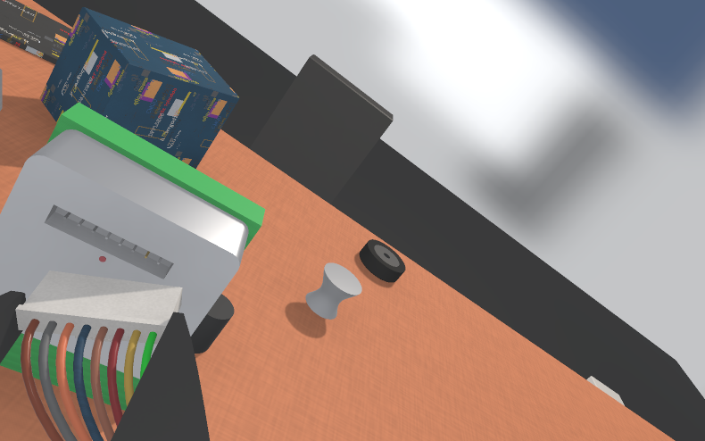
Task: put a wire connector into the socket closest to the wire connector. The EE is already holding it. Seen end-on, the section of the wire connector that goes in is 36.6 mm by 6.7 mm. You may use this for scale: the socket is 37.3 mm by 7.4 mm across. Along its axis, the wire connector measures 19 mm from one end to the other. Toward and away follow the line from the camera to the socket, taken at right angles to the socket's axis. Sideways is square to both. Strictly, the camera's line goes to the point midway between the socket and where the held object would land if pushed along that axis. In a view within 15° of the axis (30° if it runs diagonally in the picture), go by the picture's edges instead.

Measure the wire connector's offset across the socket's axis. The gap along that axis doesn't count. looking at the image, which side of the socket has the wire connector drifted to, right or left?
right
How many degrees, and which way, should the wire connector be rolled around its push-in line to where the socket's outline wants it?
24° clockwise.
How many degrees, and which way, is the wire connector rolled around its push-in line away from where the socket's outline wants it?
24° counterclockwise.
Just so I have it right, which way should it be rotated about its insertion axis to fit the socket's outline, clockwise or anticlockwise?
Clockwise
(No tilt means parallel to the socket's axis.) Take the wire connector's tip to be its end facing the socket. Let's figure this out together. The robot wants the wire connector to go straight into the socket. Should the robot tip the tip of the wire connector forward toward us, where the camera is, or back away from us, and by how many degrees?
Back away from us, 2 degrees.
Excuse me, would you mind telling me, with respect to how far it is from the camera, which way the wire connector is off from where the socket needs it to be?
Too far from the camera
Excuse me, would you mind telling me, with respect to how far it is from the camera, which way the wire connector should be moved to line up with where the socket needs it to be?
Nearer the camera
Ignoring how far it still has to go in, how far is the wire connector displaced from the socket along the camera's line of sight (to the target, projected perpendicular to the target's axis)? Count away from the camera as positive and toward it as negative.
+4.5 mm
